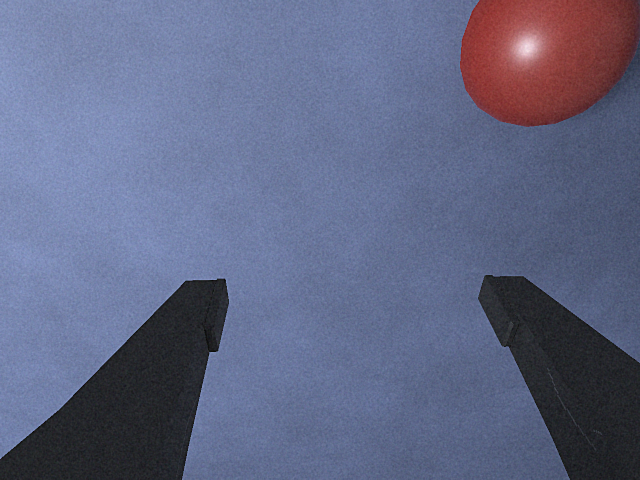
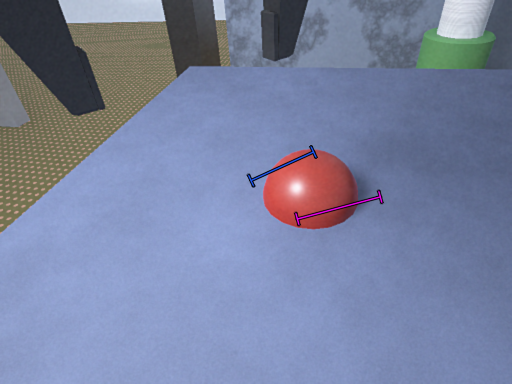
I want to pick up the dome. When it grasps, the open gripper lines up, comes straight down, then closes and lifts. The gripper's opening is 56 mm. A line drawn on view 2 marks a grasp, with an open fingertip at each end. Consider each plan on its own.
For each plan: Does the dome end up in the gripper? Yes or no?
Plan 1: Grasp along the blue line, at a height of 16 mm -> No
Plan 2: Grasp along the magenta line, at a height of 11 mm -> No
